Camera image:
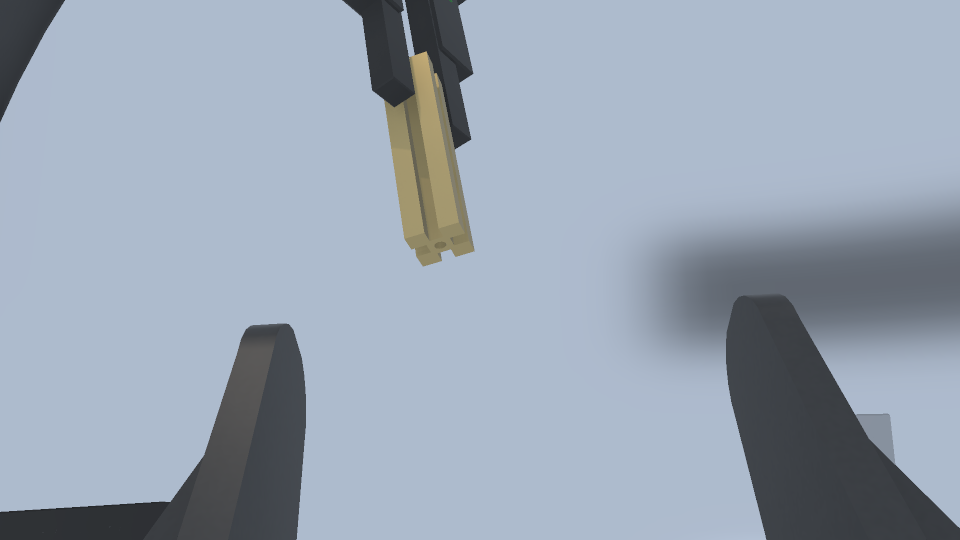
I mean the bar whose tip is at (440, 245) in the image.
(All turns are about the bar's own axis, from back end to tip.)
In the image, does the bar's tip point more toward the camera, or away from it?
toward
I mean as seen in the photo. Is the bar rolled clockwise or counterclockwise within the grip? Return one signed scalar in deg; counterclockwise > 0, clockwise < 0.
-20
